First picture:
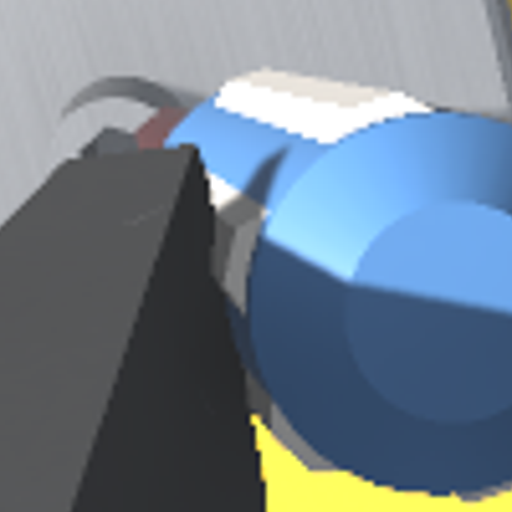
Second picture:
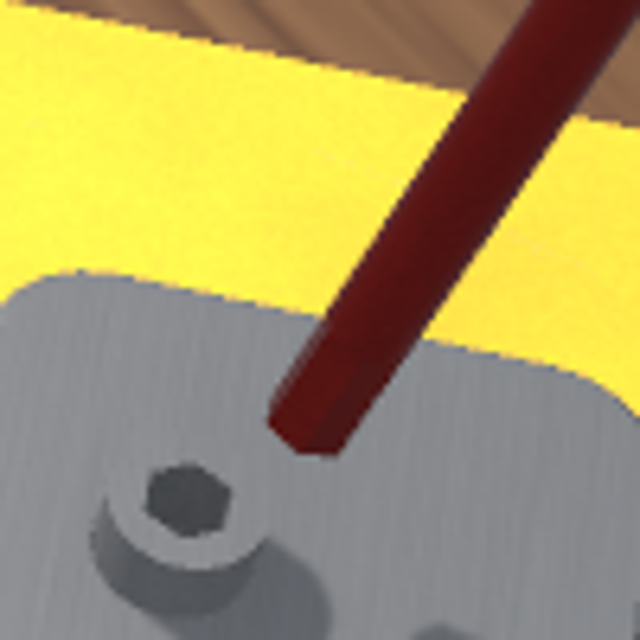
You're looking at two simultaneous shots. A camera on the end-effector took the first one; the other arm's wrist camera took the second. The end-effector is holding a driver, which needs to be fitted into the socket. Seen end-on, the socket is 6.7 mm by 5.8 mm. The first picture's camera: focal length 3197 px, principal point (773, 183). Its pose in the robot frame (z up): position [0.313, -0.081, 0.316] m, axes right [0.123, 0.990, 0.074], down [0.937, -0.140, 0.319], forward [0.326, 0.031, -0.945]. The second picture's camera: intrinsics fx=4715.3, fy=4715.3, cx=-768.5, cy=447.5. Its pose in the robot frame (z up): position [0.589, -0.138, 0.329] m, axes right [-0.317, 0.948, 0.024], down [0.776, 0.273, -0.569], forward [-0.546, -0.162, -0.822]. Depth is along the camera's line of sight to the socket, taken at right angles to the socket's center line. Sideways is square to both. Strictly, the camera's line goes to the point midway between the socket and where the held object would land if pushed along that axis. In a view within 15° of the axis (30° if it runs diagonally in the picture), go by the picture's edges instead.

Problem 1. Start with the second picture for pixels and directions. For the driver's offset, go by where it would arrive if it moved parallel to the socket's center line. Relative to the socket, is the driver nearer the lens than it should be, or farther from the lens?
Farther

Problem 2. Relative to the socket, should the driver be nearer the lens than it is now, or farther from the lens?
Nearer

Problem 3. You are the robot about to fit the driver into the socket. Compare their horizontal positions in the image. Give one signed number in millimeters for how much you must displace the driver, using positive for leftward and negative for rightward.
+5.6 mm

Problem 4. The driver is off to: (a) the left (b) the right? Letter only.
b

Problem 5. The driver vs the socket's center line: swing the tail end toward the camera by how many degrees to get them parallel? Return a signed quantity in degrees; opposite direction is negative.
15

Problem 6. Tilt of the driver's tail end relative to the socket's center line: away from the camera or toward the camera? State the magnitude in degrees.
Away, 15°

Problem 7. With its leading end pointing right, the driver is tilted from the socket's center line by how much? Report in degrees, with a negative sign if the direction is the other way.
-11

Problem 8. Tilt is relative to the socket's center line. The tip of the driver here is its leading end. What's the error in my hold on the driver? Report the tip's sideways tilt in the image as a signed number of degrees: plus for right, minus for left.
-11°
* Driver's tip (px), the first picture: (171, 143)
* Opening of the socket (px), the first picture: (117, 163)
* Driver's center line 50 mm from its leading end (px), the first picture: (220, 172)
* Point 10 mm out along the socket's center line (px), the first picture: (102, 201)
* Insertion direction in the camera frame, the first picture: [-0.07, -0.32, 0.94]
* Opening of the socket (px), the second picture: (188, 500)
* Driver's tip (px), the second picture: (302, 430)
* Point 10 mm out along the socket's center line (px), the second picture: (216, 417)
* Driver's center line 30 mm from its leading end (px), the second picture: (512, 116)
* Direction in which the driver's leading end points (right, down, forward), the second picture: [-0.29, 0.67, 0.68]
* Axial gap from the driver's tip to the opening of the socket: 7.0 mm
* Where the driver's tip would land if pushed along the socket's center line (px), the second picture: (280, 487)
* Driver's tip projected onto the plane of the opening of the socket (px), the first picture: (180, 117)

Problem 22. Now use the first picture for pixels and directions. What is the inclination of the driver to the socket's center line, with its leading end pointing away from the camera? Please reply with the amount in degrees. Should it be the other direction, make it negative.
18

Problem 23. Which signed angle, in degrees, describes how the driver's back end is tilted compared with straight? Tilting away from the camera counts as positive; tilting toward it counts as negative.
-18°
